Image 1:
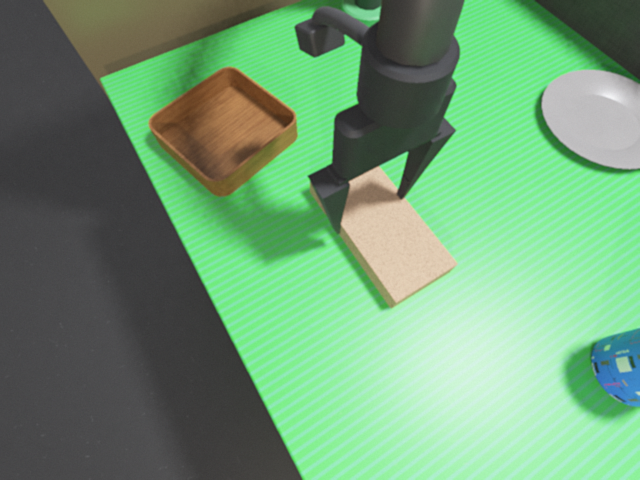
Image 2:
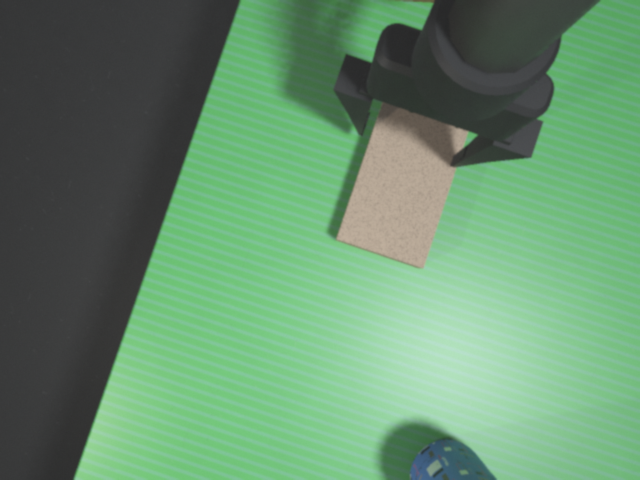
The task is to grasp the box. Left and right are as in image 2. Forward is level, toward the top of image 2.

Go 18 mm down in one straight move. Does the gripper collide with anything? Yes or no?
Yes
